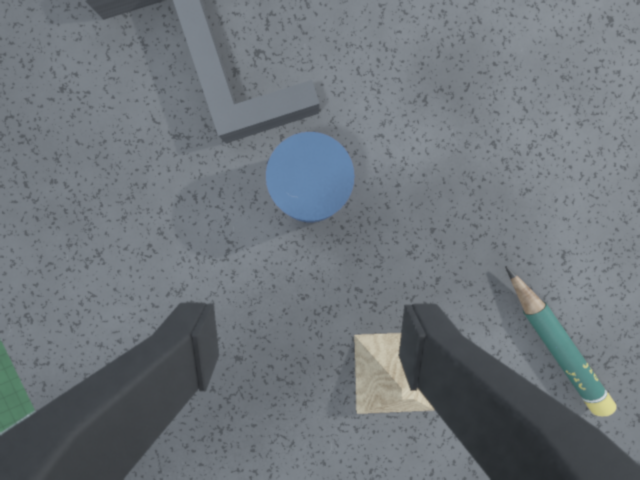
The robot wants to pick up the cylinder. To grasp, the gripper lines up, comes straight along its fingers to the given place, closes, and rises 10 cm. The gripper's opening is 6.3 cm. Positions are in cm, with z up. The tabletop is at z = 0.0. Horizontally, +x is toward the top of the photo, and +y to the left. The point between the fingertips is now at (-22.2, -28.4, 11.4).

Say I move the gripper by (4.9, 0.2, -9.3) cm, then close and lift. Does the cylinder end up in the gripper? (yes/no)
yes

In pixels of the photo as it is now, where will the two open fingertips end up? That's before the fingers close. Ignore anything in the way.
(254, 205) and (358, 206)

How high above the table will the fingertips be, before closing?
2.1 cm

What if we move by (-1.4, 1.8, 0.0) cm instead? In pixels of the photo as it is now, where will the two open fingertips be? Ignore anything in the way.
(163, 370) and (348, 370)

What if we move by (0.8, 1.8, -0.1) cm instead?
(165, 307) and (349, 308)

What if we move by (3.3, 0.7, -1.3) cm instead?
(208, 231) and (375, 233)

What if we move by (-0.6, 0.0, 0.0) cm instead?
(217, 346) and (400, 346)
